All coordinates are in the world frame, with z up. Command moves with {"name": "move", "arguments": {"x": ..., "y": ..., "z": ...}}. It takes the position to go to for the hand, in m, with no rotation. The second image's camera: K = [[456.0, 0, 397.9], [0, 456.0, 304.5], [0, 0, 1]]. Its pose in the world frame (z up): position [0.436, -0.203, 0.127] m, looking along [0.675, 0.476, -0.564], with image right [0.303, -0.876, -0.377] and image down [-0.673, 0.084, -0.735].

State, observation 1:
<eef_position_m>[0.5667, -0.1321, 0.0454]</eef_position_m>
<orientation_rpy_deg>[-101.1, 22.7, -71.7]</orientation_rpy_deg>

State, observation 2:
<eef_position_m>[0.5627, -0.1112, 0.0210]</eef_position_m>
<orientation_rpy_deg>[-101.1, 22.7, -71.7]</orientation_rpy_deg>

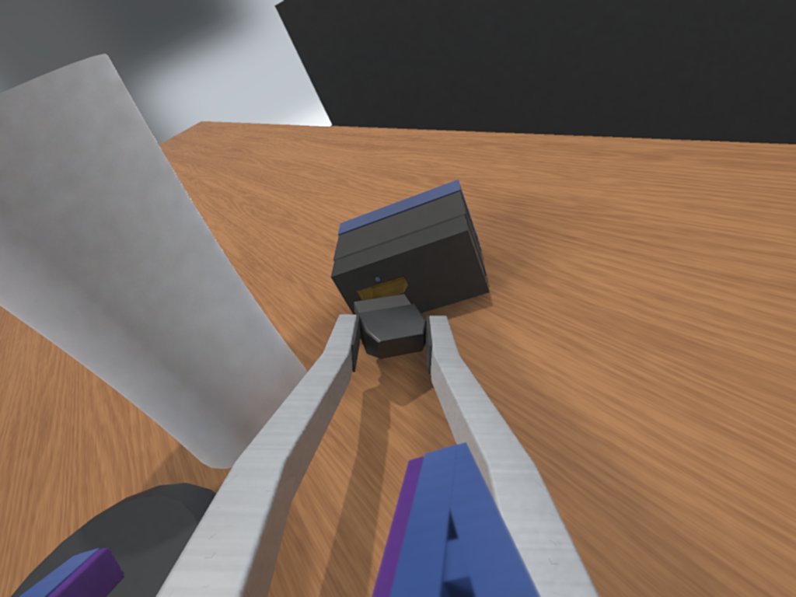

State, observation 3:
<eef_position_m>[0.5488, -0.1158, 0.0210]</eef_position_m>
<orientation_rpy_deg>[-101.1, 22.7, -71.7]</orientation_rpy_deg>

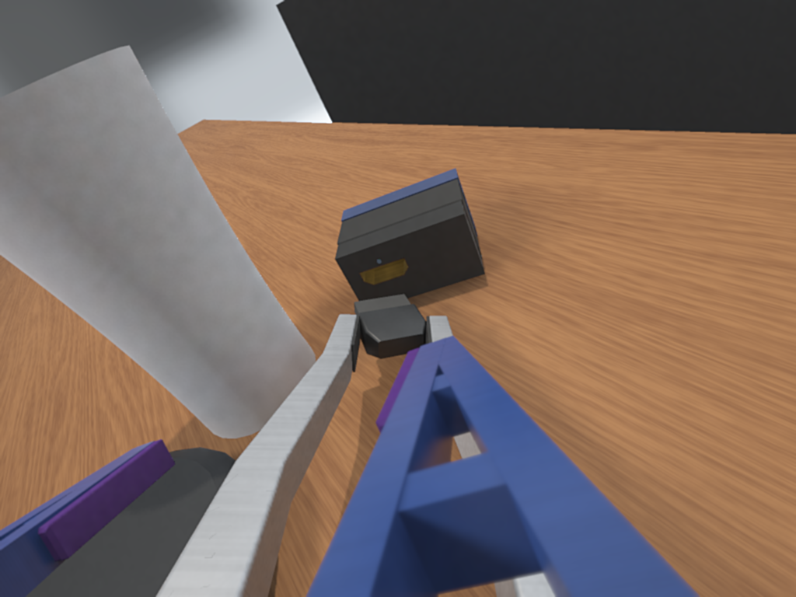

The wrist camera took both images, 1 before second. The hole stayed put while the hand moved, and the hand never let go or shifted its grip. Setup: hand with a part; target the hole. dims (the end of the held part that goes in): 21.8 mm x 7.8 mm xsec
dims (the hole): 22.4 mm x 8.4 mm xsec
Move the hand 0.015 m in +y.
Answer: {"name": "move", "arguments": {"x": 0.5488, "y": -0.1008, "z": 0.0210}}
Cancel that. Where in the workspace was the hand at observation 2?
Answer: [0.5627, -0.1112, 0.0210]
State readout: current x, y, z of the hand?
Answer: [0.5488, -0.1158, 0.0210]
